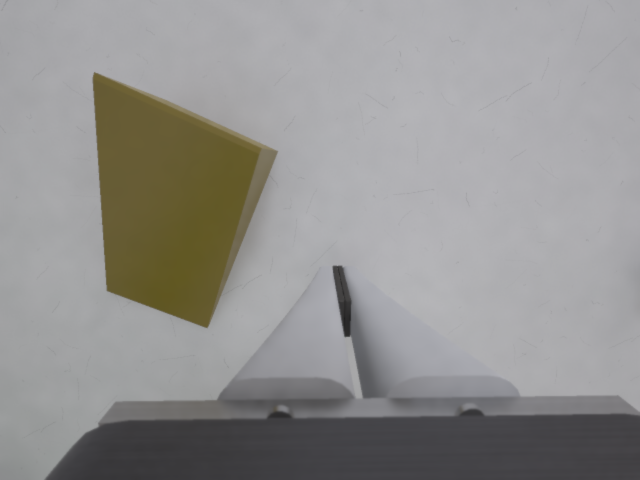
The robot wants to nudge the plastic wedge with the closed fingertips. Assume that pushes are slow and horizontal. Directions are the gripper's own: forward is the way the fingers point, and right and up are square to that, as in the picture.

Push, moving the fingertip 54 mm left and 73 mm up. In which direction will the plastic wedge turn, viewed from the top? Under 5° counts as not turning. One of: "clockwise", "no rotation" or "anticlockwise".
anticlockwise
